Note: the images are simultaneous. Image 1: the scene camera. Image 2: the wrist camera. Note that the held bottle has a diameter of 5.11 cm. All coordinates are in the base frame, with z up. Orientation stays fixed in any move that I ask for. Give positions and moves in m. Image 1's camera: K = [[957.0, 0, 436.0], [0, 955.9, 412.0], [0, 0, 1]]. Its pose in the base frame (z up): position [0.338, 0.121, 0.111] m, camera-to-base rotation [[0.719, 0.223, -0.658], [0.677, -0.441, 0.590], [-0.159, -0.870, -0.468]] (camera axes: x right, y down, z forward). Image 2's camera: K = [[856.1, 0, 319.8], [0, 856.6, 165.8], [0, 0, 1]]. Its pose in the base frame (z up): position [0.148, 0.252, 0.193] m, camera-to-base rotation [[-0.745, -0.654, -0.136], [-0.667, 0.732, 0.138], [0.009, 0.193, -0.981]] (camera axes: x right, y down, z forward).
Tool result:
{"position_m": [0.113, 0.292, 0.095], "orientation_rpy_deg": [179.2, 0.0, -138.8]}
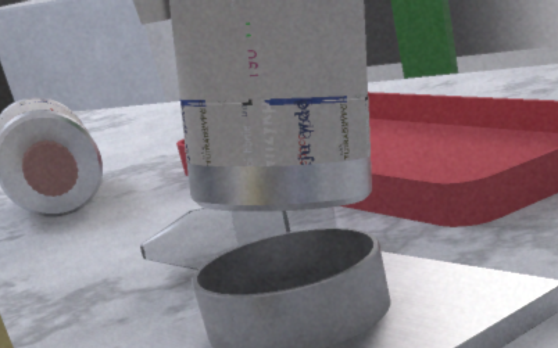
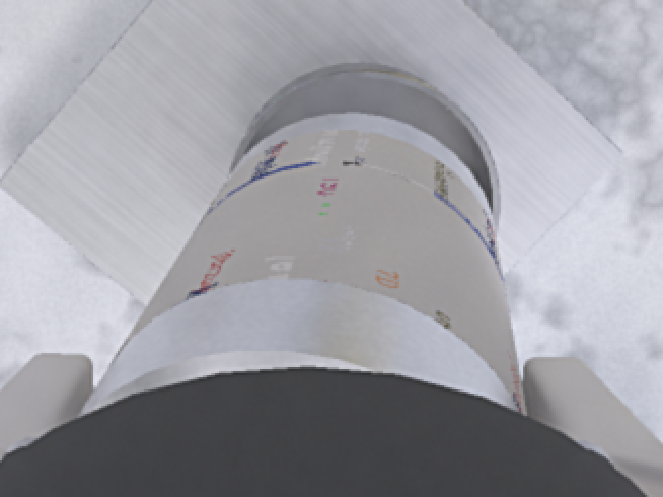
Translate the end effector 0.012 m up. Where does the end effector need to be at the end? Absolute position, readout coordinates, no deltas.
[0.113, 0.292, 0.107]
